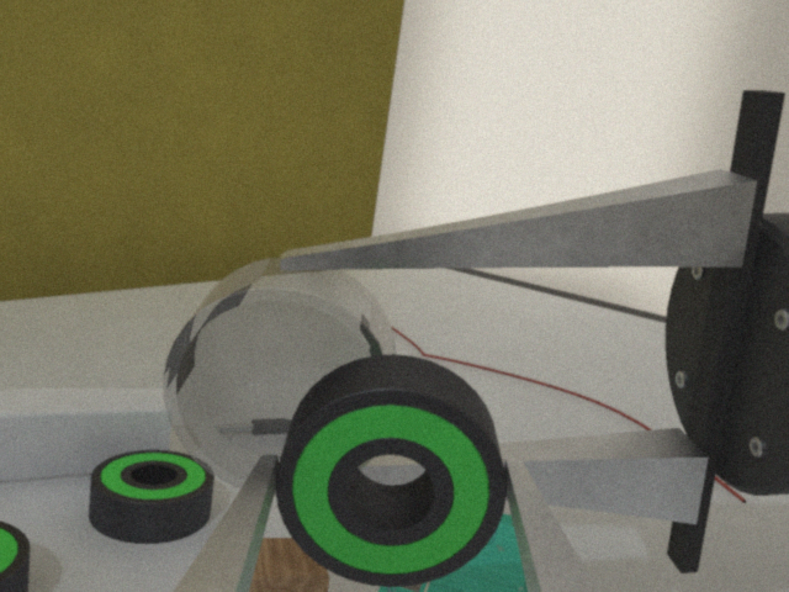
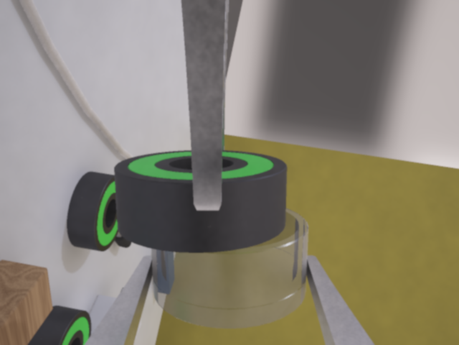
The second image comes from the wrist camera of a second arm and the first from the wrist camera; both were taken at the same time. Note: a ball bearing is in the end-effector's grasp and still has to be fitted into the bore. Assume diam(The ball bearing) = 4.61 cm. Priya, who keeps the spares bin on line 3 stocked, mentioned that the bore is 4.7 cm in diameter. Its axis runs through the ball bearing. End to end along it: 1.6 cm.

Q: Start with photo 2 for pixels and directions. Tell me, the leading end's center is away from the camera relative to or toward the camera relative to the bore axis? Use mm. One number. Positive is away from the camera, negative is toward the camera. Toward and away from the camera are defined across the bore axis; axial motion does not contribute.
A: -25.7

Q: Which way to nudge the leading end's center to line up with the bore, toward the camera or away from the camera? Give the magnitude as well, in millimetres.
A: away, 25.7 mm
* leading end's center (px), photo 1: (392, 450)
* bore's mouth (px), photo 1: (279, 397)
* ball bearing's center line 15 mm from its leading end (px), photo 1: (390, 490)
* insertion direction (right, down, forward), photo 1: [0.01, -0.33, 0.94]
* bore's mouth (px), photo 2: (229, 221)
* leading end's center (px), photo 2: (202, 220)
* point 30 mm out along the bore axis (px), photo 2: (229, 134)
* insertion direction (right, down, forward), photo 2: [0.00, 0.98, 0.22]
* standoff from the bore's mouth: 9.4 mm
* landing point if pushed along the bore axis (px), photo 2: (202, 252)
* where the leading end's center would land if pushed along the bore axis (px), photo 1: (392, 429)

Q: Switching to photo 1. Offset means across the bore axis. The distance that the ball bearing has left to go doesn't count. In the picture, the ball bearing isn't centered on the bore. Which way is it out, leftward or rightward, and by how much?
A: Rightward, 26.8 mm

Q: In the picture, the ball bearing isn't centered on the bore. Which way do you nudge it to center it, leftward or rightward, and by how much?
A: Leftward, 26.8 mm
